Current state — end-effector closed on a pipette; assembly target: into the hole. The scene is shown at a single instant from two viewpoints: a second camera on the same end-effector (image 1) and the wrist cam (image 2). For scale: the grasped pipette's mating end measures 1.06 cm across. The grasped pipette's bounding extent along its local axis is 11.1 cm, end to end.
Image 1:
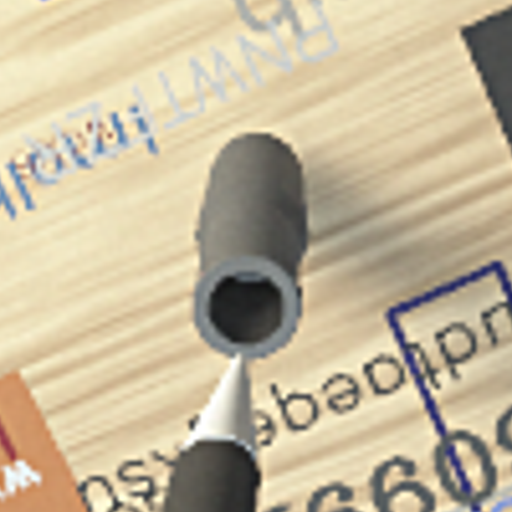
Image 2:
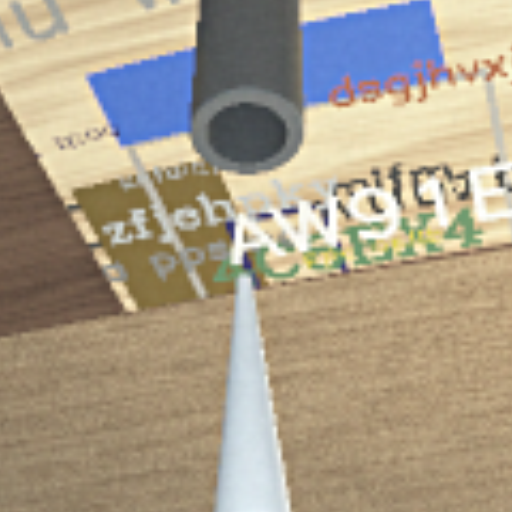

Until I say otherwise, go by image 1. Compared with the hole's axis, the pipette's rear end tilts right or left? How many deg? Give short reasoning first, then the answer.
Tip at (240, 361)
50 mm back along its center line: (213, 493)
If it were straight, that would be at (229, 490)
The difference has a component of 15.8 px left
At about 8.39 px/mm, that's 15.8 / 8.39 = 1.9 mm
Its rear end leans asin(1.9 / 50) = 2° that way, so its tip points right
So: left, 2°

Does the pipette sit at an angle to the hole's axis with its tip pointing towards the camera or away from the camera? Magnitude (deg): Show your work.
If it were straight, the pipette would be seen about 18° from end-on
It's seen about 19° from end-on
Its rear end leans 19 - 18 = 1° away from the camera, so its tip points towards the camera
So: towards, 1°
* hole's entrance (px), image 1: (246, 308)
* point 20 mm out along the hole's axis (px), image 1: (243, 342)
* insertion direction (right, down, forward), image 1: [0.07, -0.17, 0.98]
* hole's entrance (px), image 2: (246, 134)
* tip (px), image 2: (244, 279)
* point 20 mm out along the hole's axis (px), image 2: (245, 217)
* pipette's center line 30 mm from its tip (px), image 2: (249, 445)
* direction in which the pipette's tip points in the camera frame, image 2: [-0.04, -0.84, 0.54]
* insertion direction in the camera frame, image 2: [0.00, -0.84, 0.54]
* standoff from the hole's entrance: 32.5 mm
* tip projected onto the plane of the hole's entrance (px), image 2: (247, 137)
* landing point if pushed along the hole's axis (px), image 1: (245, 304)
